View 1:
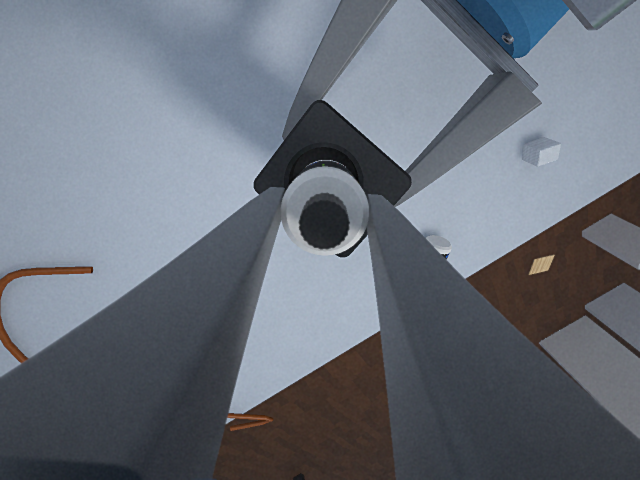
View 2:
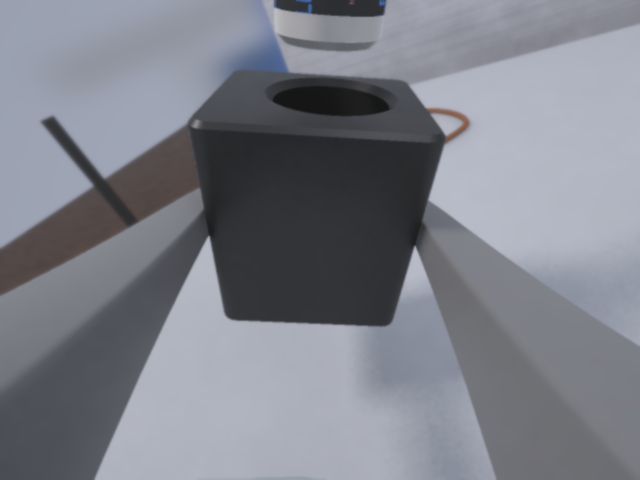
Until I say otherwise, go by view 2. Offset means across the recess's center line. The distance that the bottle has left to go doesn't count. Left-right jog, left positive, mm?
-1.9 mm
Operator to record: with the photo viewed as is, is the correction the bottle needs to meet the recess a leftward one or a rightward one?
Rightward
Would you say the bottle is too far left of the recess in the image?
Yes
